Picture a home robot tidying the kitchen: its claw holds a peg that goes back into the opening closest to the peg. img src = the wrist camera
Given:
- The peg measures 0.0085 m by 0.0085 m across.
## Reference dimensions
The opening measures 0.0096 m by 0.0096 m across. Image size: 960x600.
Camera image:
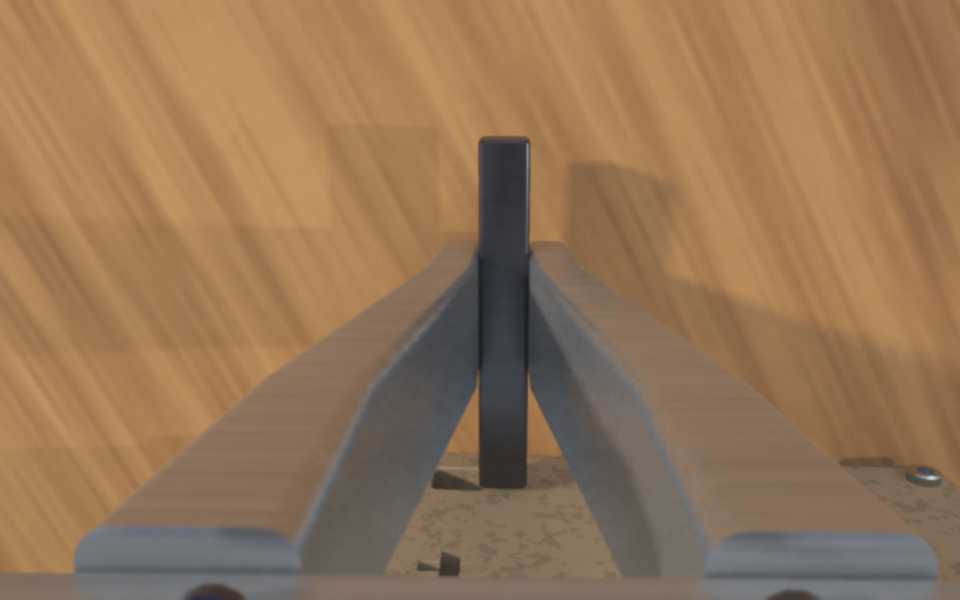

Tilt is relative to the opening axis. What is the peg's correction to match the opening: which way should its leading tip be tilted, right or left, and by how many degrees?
Left, 1.5 degrees
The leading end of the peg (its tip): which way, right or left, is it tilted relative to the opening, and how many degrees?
Right, 1.5°
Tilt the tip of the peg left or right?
Left
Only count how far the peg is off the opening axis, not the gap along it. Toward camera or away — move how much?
2.6 mm away from the camera.
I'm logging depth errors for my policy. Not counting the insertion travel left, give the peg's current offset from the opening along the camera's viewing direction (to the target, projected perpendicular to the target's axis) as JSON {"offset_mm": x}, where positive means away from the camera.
{"offset_mm": -2.6}
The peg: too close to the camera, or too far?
Too close
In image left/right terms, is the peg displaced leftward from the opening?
No
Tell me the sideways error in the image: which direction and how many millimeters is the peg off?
Right, 8.0 mm
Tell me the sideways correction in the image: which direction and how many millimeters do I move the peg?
Left, 8.0 mm
